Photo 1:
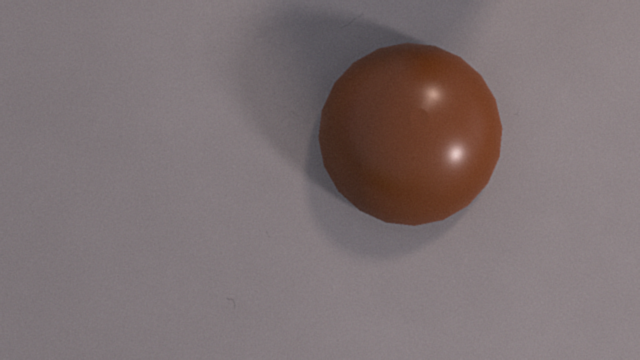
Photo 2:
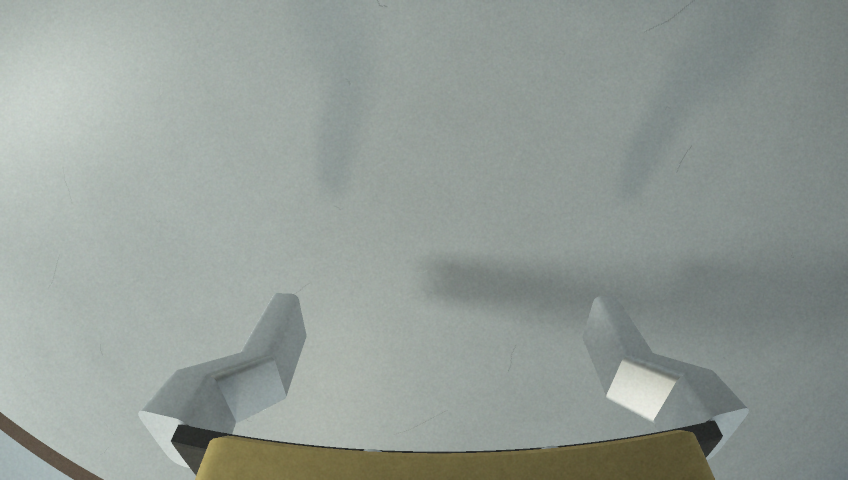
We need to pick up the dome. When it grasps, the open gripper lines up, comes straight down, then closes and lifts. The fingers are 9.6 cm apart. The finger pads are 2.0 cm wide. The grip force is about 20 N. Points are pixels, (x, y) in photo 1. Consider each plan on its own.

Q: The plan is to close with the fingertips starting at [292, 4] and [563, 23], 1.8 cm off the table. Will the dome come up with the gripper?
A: No.

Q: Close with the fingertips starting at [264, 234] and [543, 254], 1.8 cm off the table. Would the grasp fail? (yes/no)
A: yes
